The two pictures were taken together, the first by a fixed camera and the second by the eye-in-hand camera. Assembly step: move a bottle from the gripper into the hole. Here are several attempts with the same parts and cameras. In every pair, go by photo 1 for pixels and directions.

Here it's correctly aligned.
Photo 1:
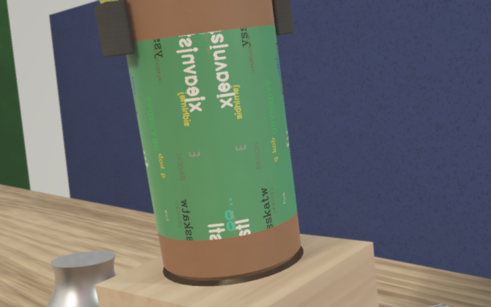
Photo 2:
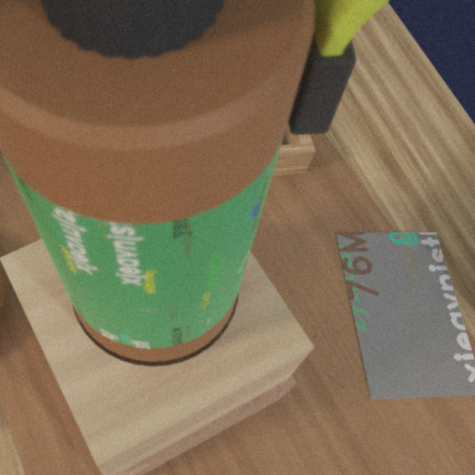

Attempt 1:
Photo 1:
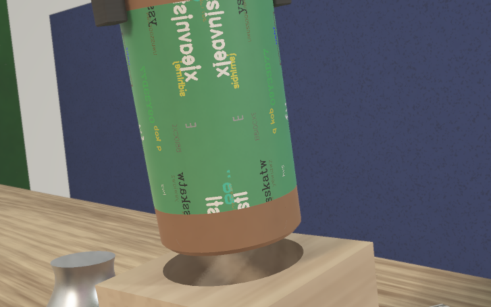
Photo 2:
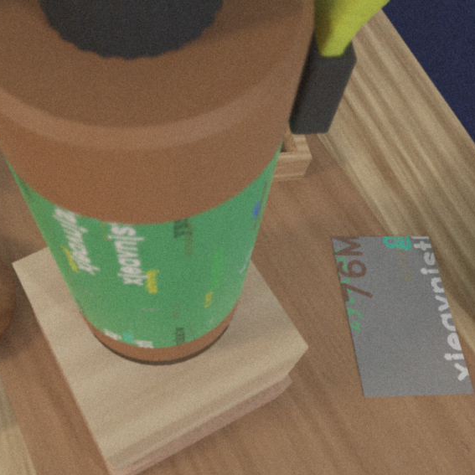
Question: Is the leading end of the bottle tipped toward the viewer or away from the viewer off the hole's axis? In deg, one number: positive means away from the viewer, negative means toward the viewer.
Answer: 0.3
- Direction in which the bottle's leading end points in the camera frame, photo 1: [0.13, 0.96, 0.25]
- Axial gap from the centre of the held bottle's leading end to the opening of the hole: 11.3 mm

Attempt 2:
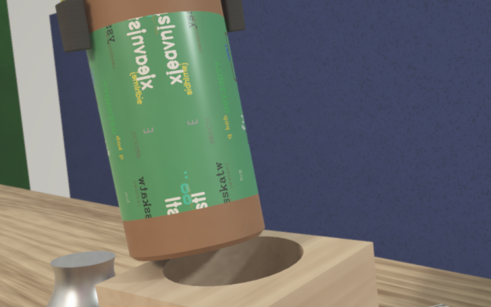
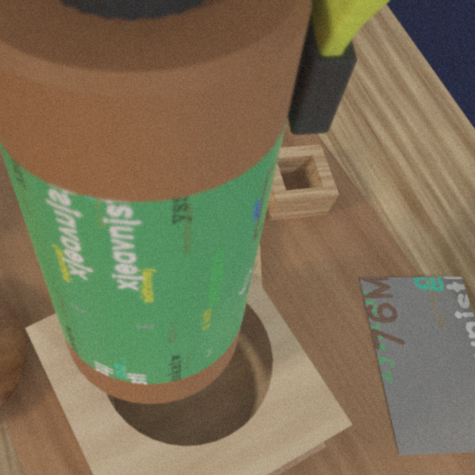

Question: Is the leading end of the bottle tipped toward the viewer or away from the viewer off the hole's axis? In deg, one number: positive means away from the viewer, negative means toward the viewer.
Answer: -10.4
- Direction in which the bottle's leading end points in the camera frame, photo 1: [0.19, 0.98, 0.07]
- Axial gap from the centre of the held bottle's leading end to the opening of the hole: 5.9 mm
